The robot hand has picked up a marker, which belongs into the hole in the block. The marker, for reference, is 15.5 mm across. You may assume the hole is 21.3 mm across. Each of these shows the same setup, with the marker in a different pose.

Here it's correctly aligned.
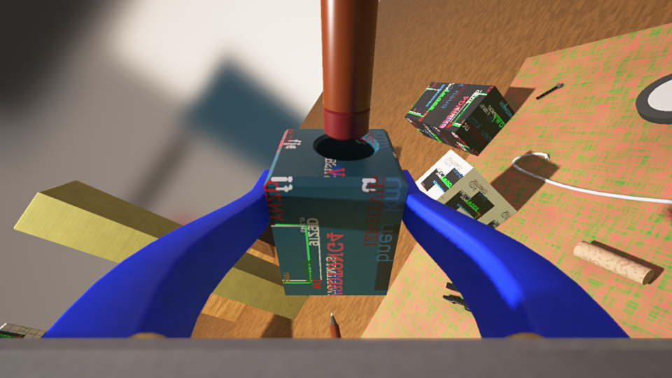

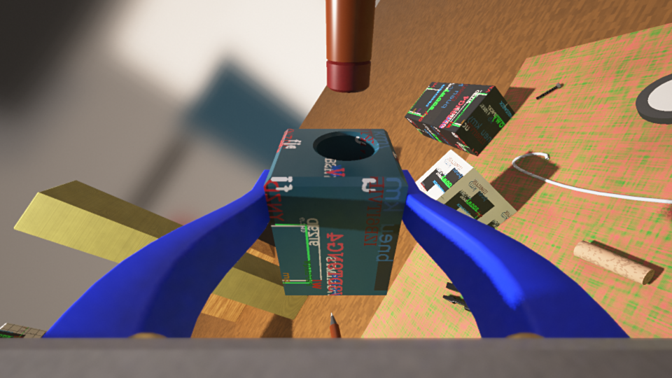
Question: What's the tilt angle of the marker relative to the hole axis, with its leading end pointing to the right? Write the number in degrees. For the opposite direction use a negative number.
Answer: 0
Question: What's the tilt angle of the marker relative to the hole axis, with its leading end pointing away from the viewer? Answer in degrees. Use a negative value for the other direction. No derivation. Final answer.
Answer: -1
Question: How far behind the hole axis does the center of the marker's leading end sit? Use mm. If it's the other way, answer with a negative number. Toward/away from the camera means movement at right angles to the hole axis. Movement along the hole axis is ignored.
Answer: +13.2
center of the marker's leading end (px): (347, 87)
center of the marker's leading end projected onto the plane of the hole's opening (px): (346, 129)

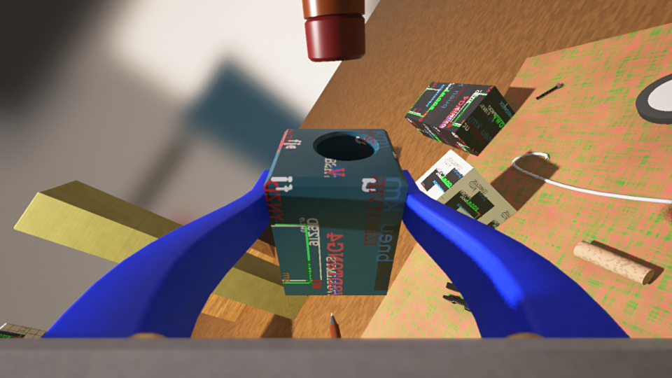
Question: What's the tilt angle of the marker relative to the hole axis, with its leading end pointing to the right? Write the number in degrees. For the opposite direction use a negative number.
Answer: +4
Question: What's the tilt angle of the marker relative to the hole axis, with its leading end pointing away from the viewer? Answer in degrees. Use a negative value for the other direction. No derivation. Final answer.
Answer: -6
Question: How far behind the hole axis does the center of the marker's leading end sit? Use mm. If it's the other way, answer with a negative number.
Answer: -7.9
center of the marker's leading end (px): (336, 59)
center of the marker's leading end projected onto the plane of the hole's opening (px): (336, 154)

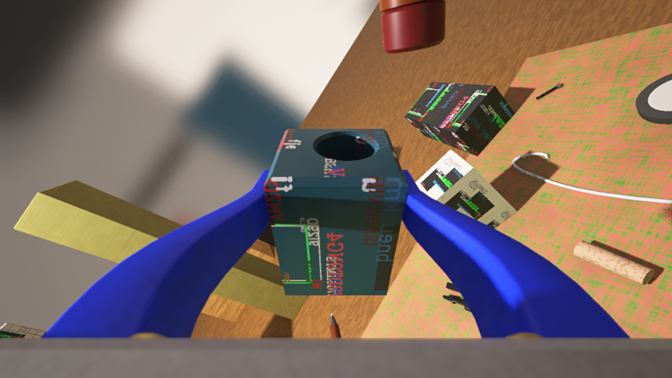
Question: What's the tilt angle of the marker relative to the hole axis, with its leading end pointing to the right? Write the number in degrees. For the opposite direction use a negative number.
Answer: +11
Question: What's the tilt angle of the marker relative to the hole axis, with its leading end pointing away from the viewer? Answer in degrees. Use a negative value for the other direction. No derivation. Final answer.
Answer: -4
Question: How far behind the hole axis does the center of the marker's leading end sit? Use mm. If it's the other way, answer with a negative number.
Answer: -4.6
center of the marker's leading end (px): (413, 48)
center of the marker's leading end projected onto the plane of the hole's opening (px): (396, 154)

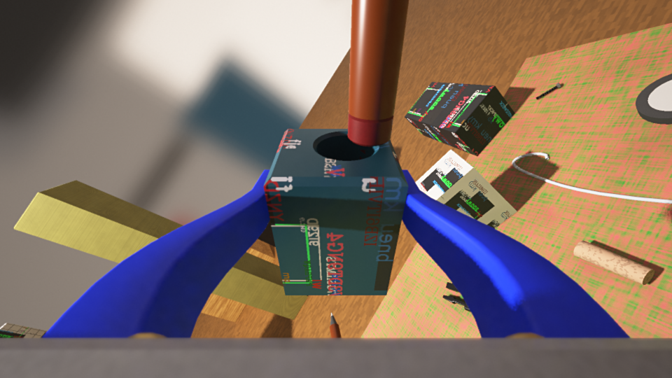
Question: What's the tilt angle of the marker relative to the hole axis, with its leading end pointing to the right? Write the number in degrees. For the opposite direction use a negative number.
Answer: 0
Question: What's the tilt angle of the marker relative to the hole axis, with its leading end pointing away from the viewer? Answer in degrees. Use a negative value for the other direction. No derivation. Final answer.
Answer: -1
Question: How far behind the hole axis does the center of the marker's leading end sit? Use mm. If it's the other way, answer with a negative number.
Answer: +2.5
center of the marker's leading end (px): (368, 138)
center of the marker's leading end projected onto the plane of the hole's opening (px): (368, 142)

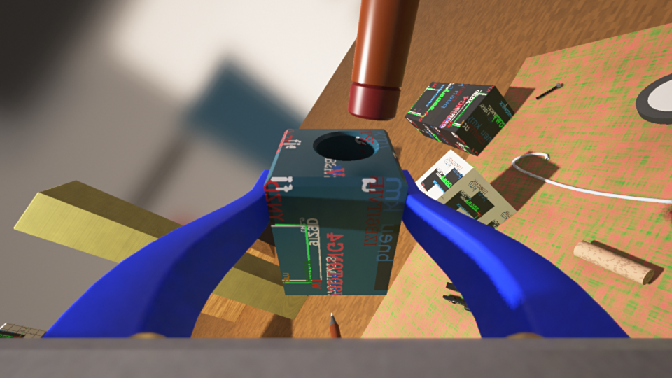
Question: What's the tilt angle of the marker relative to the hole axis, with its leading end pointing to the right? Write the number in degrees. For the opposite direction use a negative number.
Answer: -5
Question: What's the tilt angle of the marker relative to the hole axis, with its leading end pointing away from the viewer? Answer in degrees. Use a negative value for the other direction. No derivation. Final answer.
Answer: -10
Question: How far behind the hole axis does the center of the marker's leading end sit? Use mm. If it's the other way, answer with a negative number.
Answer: -3.0
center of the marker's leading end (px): (370, 115)
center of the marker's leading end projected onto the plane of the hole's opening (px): (368, 149)

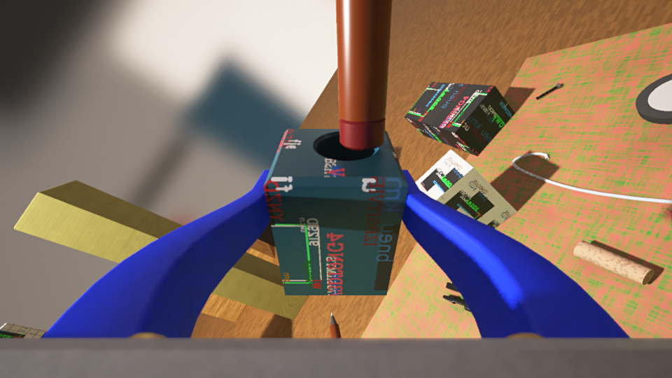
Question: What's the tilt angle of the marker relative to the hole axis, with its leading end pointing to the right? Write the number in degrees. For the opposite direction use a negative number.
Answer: +3
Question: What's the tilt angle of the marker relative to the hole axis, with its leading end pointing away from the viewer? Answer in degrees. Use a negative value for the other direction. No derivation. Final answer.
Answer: -6
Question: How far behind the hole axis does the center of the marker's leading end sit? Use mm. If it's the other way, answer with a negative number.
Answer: -1.2
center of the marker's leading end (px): (361, 143)
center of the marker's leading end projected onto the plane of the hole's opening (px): (361, 146)

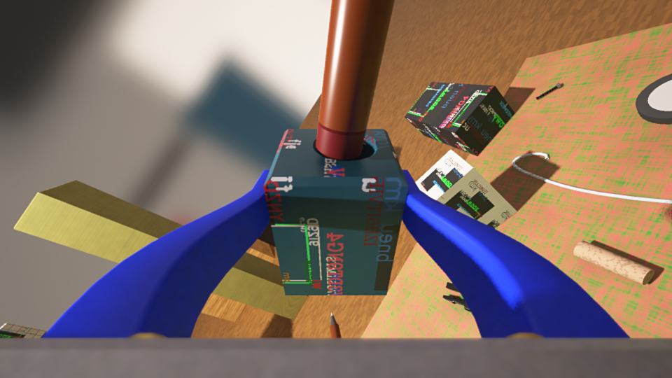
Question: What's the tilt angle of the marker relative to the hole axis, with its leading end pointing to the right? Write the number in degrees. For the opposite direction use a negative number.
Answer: -8
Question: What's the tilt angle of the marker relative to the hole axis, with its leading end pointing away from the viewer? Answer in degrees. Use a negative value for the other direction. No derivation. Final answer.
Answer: -2
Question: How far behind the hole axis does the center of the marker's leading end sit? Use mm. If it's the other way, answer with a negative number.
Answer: -6.8
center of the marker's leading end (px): (338, 150)
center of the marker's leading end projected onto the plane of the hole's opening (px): (338, 153)
